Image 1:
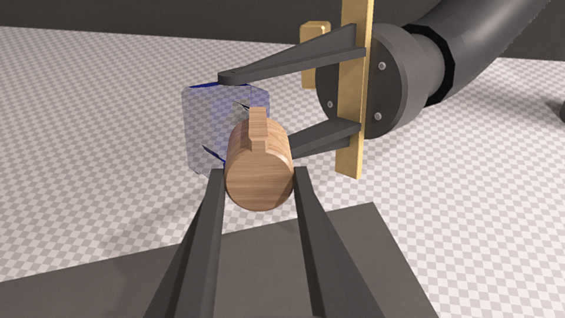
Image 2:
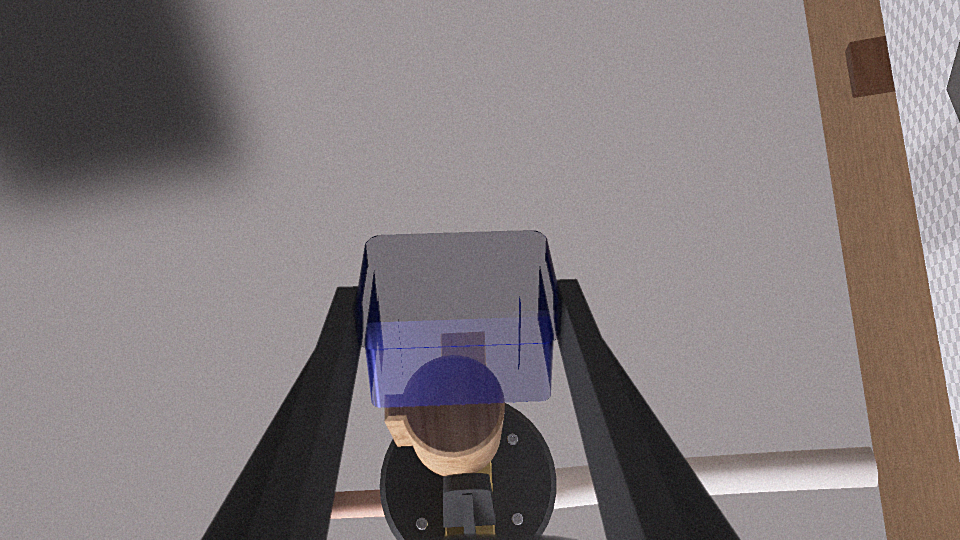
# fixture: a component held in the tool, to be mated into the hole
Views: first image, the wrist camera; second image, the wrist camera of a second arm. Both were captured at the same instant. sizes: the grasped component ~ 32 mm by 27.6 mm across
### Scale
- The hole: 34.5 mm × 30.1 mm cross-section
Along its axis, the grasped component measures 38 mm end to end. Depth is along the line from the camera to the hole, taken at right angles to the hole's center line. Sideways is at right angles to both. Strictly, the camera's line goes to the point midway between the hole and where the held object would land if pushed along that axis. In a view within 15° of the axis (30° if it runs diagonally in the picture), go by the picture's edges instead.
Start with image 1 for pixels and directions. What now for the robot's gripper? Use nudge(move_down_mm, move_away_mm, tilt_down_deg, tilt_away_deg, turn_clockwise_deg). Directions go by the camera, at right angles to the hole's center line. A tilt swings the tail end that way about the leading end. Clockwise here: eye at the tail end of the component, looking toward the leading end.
nudge(0.8, 2.9, -20, 28, 0)
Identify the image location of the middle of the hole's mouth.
(242, 137)
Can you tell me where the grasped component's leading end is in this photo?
(258, 144)
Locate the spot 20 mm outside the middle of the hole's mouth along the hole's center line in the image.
(266, 150)
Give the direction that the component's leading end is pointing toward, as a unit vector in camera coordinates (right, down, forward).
[-0.07, -0.41, 0.91]
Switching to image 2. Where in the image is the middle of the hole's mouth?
(460, 359)
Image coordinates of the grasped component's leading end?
(453, 403)
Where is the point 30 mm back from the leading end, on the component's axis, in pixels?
(455, 427)
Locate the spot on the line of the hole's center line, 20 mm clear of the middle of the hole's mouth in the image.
(462, 418)
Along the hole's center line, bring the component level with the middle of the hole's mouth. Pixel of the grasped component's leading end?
(450, 355)
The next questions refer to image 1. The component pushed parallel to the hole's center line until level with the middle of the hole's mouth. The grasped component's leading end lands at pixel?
(239, 134)
